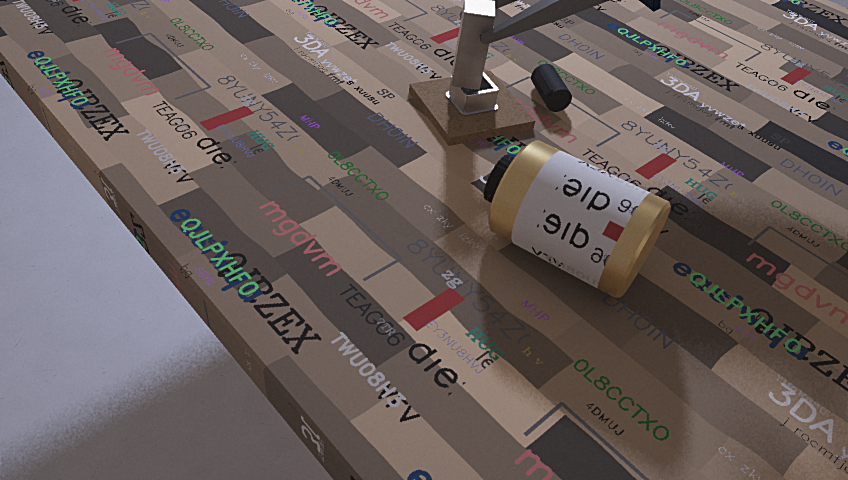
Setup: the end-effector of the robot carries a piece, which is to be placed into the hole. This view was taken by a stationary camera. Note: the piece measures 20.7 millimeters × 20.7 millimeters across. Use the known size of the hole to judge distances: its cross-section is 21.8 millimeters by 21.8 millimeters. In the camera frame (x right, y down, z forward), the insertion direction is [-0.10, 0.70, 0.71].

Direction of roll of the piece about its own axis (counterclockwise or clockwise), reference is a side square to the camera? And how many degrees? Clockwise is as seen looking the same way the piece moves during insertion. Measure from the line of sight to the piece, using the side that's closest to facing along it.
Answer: 5° counterclockwise
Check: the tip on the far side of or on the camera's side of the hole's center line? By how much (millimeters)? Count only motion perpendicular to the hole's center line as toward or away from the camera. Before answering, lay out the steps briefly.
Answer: Tip at [465, 80], hole at [474, 82]
Gap along the axis ≈ 3.5 mm
Pushed straight in, it lands at [464, 84]
Its miss has a component of 2.9 px towards the camera
Scale that way ≈ 0.73 px/mm
Offset = 2.9 / 0.73 = 4.0 mm
So: 4.0 mm to the camera's side
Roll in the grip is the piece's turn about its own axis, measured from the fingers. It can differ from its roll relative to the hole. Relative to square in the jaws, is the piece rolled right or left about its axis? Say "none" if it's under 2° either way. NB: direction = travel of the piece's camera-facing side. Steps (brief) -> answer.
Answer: Across its tip, its midline runs from [451, 78] to [479, 81]
Square in the fingers, that would run from [453, 82] to [478, 78]
So it's rolled about 28° left
So: Left
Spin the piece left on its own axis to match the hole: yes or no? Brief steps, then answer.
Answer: Across its tip, its midline runs from [451, 78] to [479, 81]
Matched to the hole, that would run from [453, 82] to [478, 78]
So it's rolled about 28° left
So: No
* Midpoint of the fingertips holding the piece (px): [471, 28]
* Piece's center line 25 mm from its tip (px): [471, 50]
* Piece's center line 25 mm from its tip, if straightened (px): [470, 49]
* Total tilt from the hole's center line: 2°
